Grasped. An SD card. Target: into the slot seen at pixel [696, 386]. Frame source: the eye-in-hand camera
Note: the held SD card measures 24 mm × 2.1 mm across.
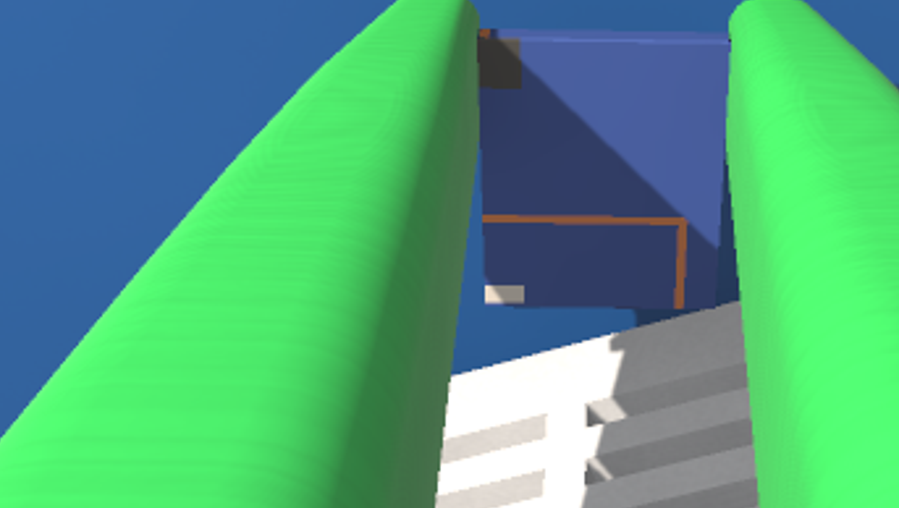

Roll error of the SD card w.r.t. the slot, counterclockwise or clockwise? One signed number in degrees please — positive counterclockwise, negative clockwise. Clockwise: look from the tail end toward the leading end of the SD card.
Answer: 0
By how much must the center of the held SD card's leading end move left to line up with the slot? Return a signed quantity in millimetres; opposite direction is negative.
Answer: -5.9
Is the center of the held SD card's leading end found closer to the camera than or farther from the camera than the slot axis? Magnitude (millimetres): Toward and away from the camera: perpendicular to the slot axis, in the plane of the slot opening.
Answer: closer, 0.1 mm
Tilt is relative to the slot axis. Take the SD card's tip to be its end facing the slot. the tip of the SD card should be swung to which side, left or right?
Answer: right
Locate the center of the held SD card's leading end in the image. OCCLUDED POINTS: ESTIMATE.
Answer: (600, 303)
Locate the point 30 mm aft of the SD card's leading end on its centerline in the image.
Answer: (604, 53)
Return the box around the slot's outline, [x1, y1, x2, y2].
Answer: [585, 345, 812, 428]
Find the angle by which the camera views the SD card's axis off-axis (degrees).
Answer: 52°
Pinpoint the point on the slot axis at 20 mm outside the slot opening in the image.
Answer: (639, 251)
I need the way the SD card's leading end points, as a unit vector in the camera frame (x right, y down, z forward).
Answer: [-0.02, 0.85, 0.52]
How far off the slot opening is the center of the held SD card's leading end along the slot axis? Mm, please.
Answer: 16.0 mm
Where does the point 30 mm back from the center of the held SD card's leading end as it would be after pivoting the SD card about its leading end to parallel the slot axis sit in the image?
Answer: (497, 73)
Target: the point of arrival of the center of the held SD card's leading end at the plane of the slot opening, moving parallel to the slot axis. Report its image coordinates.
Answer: (647, 409)
